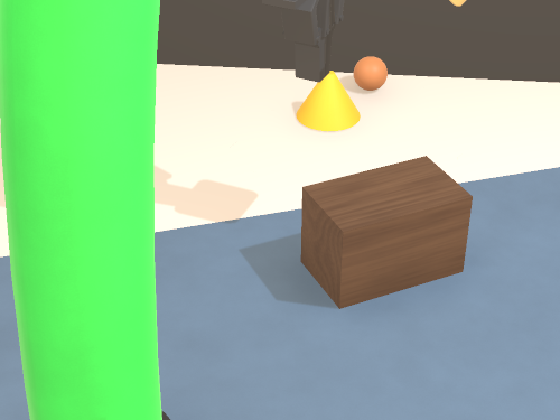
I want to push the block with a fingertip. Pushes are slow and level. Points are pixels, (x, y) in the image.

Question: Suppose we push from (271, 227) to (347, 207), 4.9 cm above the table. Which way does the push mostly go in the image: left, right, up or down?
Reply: right

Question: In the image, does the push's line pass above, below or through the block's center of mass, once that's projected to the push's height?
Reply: Above it

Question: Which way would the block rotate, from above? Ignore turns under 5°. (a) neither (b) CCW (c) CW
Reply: c
